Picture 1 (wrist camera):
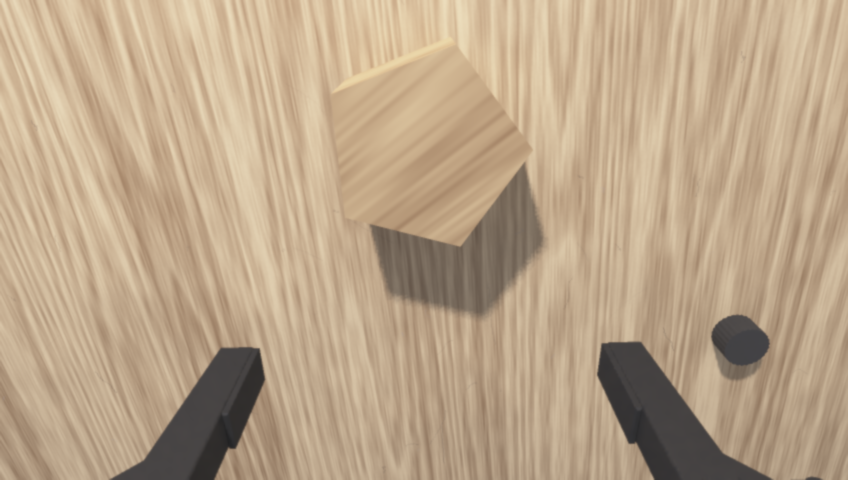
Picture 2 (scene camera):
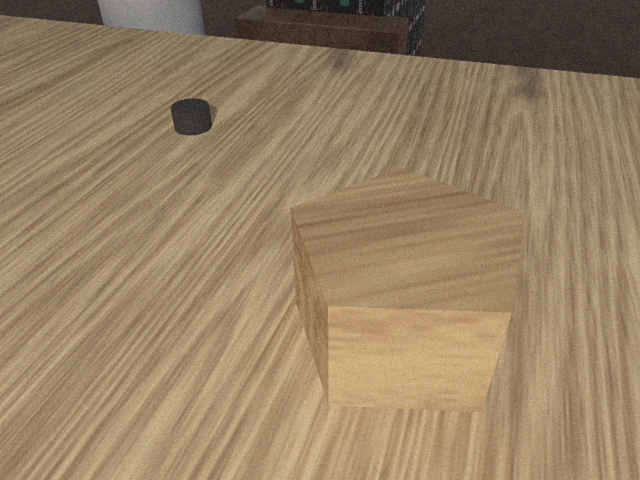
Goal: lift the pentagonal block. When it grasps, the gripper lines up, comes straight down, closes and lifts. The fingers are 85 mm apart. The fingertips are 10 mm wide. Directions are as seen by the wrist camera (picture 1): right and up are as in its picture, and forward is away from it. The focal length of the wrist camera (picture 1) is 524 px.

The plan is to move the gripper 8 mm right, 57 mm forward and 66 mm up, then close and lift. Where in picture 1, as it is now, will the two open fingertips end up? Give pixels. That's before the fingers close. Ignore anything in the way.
(333, 144) and (567, 140)

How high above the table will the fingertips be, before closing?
25 mm

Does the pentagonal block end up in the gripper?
Yes
